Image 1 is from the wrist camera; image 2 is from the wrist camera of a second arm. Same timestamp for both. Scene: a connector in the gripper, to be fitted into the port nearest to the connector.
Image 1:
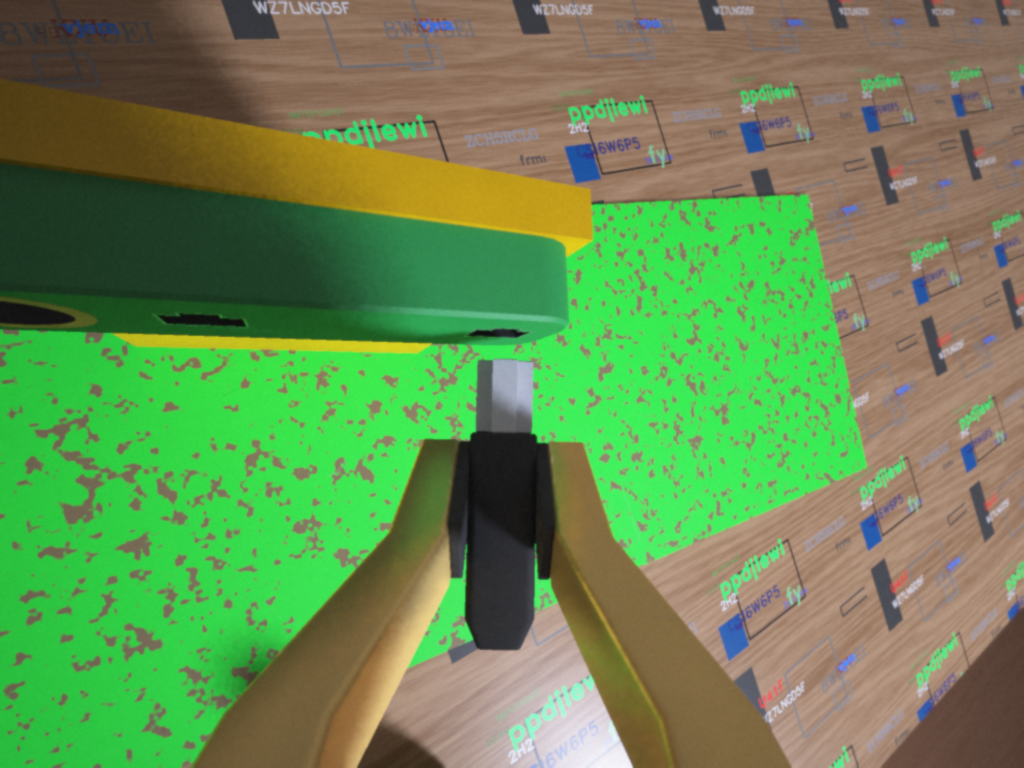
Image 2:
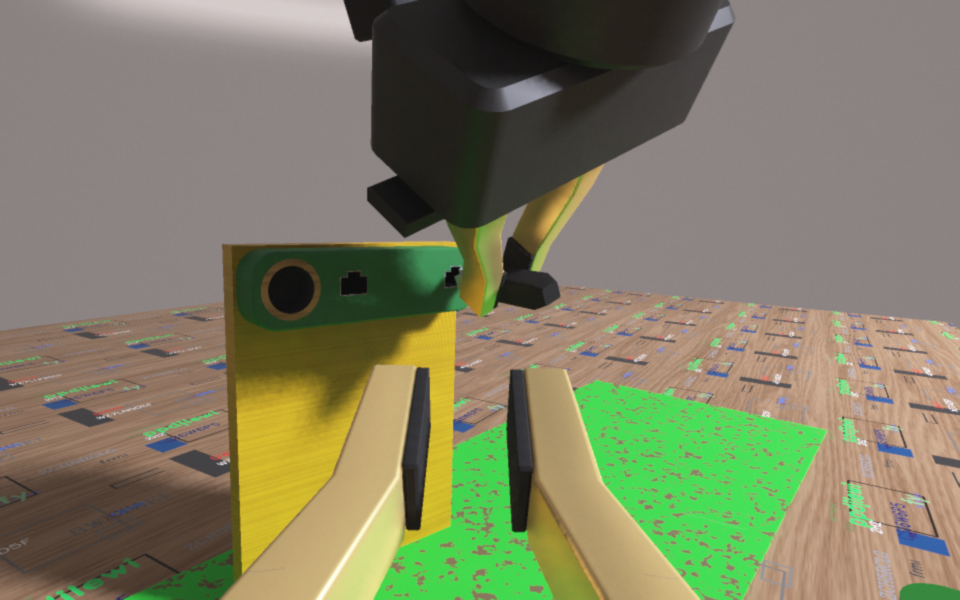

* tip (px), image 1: (505, 362)
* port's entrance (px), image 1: (497, 333)
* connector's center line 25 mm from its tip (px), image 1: (502, 481)
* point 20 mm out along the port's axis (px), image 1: (500, 426)
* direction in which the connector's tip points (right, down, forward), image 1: [0.02, -0.99, 0.11]
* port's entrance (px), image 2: (455, 278)
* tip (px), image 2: (465, 277)
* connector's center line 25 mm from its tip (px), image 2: (499, 283)
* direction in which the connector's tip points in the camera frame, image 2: [-0.62, -0.14, 0.78]
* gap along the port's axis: 6.3 mm
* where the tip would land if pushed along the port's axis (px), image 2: (457, 276)
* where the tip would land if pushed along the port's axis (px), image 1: (504, 333)

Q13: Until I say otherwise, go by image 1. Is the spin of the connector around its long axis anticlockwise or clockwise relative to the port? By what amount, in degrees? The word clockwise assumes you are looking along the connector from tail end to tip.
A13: 23 degrees anticlockwise

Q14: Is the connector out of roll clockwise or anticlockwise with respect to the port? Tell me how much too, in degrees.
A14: 23 degrees anticlockwise

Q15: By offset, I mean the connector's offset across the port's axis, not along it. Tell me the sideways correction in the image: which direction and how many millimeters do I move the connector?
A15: Left, 1.4 mm

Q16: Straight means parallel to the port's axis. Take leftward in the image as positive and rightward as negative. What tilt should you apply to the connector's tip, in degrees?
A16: 3°

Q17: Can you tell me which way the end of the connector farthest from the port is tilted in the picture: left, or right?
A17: Left
